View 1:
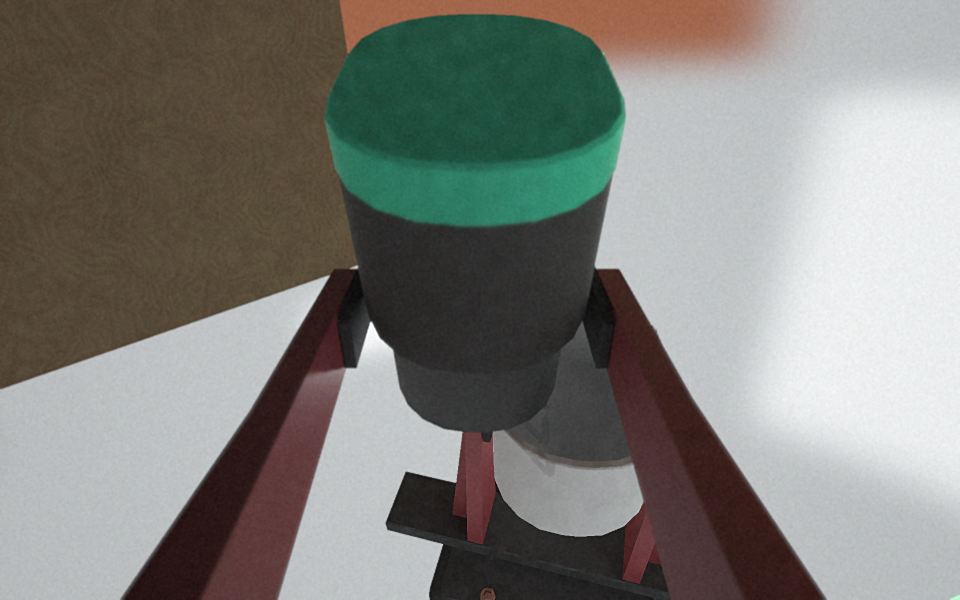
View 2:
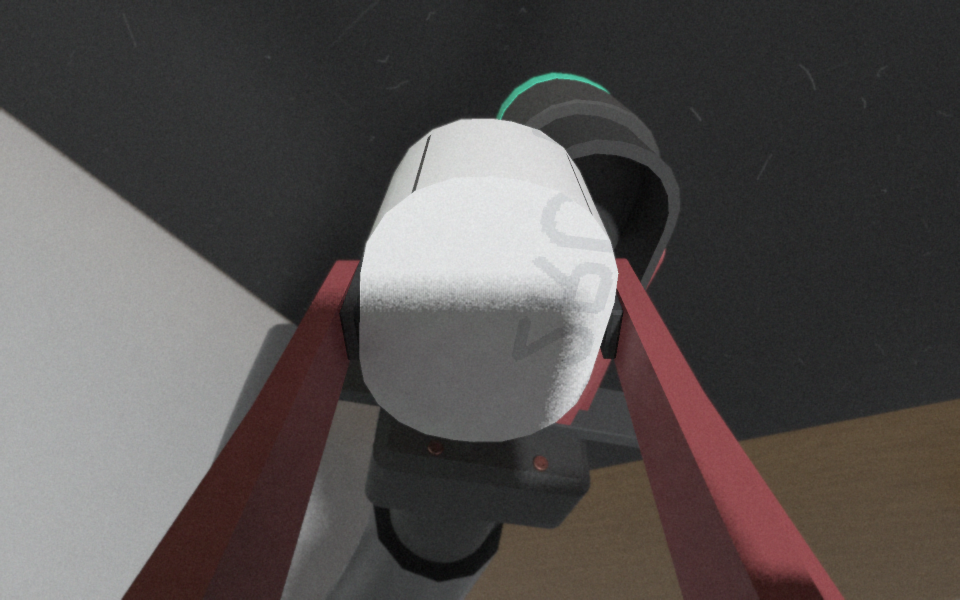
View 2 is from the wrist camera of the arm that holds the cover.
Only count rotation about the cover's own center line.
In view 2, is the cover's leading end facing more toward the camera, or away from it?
away
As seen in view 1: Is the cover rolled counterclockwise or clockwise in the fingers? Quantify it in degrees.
8.2° counterclockwise
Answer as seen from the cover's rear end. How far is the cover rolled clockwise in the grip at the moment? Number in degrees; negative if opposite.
8.2
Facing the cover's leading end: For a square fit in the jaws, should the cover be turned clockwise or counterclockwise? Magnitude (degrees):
8.2° clockwise
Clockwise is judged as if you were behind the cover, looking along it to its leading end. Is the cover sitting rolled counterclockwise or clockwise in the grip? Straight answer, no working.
clockwise
